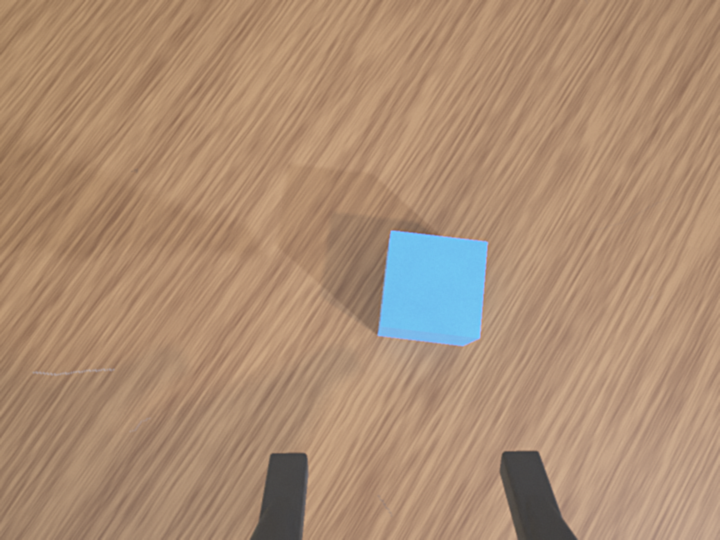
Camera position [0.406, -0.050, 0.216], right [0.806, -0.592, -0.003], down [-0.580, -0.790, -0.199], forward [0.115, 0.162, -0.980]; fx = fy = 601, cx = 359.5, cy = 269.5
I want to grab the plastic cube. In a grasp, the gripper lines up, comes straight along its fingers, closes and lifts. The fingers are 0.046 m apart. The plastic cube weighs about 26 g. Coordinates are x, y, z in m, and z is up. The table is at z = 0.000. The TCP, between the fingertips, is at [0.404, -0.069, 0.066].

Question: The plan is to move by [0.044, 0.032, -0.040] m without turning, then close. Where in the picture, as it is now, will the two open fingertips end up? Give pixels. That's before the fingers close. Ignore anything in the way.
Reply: [374, 281] and [517, 279]

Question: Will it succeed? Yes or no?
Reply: Yes

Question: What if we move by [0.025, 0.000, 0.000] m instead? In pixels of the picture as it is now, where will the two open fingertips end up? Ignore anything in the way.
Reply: [390, 400] and [578, 399]

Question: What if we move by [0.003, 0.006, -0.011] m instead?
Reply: [309, 431] and [486, 429]

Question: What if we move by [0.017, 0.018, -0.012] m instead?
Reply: [327, 361] and [499, 360]

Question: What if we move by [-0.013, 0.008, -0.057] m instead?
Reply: [276, 447] and [414, 445]

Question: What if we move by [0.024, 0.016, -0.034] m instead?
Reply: [352, 357] and [503, 356]
